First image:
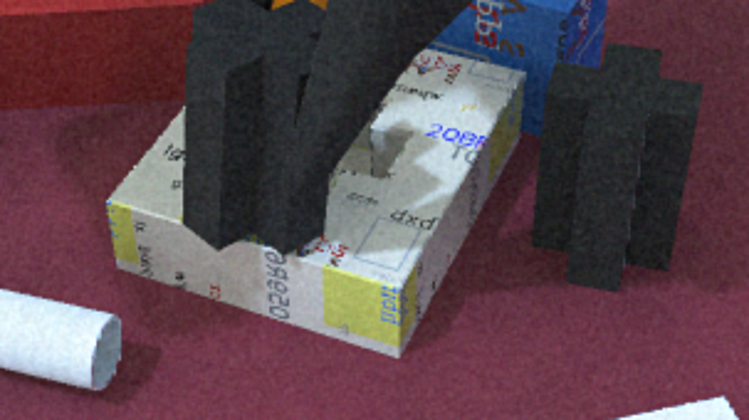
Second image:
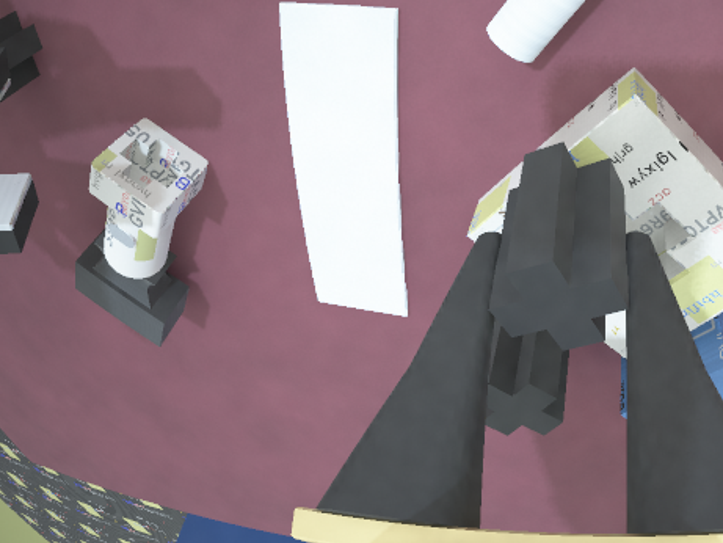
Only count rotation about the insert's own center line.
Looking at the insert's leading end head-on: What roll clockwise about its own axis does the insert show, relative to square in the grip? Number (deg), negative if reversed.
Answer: 20
